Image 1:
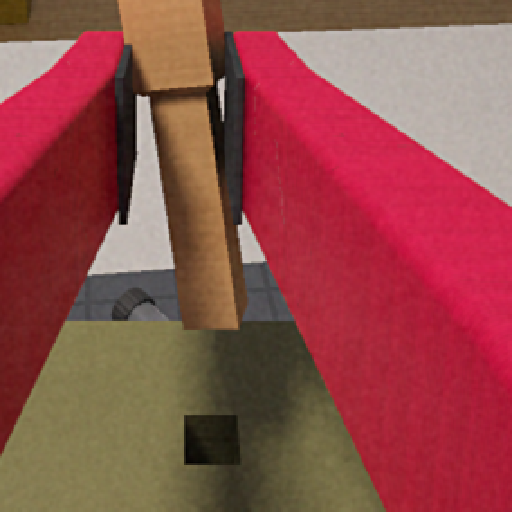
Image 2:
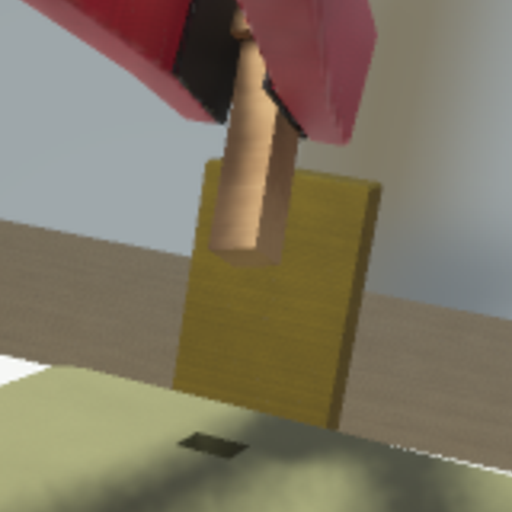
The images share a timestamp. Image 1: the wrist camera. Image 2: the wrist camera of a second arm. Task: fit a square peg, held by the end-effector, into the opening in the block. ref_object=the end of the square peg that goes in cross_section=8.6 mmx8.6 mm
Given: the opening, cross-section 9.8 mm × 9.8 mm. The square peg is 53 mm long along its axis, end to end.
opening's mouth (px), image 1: (211, 439)
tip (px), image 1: (216, 316)
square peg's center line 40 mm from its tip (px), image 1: (180, 64)
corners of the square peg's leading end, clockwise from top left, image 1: (196, 304), (248, 303), (238, 328), (183, 329)
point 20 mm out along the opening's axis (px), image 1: (213, 366)
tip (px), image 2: (244, 257)
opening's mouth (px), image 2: (212, 445)
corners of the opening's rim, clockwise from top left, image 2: (174, 444), (196, 431), (250, 445), (229, 459)
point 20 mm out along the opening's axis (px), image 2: (231, 329)
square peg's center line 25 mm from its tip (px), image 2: (266, 114)
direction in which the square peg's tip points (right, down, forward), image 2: [-0.16, 0.97, -0.20]
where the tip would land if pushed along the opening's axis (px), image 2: (214, 445)
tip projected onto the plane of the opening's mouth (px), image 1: (212, 437)
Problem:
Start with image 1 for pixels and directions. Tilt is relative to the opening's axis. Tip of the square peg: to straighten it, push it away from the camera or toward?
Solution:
Away
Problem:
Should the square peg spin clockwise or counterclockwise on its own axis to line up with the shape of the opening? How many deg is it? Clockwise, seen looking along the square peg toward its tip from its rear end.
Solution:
counterclockwise, 12.8°
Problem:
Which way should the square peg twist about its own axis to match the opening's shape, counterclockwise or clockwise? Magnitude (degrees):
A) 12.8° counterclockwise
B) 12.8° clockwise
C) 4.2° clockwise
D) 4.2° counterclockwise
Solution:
A
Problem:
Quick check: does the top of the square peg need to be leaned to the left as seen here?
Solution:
No.
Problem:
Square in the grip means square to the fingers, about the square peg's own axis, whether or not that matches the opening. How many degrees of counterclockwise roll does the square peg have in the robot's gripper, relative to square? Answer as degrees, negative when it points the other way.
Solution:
-14.6
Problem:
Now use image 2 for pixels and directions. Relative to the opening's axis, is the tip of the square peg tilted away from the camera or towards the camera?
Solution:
towards
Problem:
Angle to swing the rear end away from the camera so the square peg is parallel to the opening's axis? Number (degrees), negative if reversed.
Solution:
-26.2
